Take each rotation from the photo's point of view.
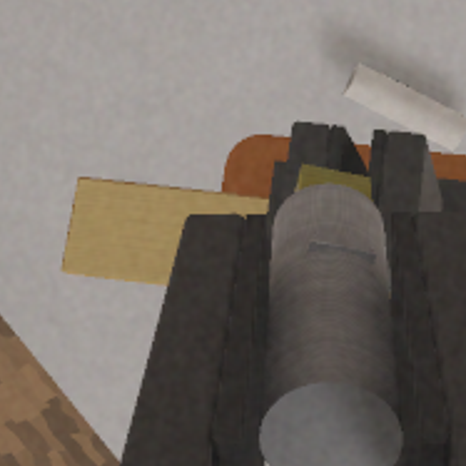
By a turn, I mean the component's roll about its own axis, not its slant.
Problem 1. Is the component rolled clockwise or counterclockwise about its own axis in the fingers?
clockwise
